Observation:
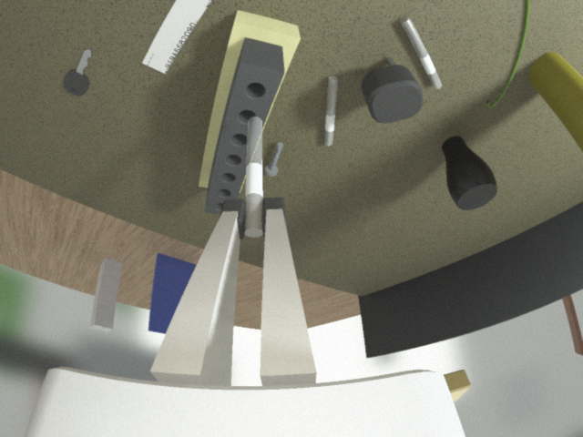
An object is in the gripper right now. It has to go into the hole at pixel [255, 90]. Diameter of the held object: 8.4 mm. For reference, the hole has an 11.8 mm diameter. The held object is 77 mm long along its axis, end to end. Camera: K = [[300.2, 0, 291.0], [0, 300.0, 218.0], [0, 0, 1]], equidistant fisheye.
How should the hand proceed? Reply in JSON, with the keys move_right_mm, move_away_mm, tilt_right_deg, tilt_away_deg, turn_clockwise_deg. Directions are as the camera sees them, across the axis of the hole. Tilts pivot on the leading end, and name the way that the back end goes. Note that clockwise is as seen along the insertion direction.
{"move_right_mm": -0.6, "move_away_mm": -12.0, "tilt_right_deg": 0, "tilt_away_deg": 0, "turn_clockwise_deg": 0}
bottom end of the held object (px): [255, 121]
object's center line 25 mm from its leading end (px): [254, 149]
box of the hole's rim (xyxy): [246, 83, 264, 98]
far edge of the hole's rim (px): [255, 98]
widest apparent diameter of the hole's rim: 19 px
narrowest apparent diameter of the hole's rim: 15 px
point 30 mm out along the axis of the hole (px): [254, 120]
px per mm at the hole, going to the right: 1.6
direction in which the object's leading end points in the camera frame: [-0.07, -0.85, 0.52]
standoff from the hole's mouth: 15.9 mm
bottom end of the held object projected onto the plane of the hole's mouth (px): [255, 106]
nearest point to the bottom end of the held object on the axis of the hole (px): [254, 105]
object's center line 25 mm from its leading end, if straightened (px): [254, 150]
